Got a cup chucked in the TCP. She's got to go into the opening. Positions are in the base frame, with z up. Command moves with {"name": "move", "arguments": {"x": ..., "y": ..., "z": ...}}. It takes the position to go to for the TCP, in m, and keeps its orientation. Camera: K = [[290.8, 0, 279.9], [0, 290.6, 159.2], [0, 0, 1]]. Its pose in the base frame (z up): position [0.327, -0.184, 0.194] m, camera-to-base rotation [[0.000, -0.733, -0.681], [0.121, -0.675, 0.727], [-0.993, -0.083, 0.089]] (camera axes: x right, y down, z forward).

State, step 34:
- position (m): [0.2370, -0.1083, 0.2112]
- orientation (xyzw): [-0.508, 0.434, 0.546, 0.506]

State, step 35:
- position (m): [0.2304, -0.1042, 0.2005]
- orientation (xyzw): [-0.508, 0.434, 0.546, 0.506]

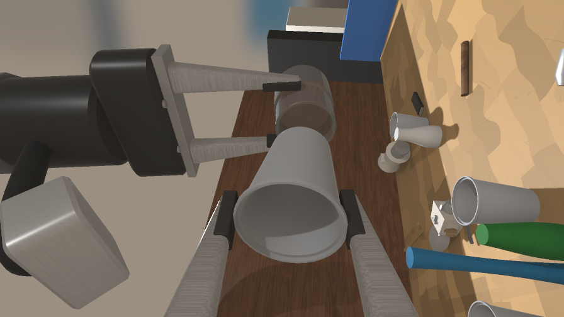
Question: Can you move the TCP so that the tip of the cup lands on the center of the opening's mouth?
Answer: {"name": "move", "arguments": {"x": 0.2238, "y": -0.0740, "z": 0.1994}}

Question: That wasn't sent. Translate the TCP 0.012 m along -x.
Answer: {"name": "move", "arguments": {"x": 0.2184, "y": -0.1042, "z": 0.2005}}

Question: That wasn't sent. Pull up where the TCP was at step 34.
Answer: [0.2370, -0.1083, 0.2112]
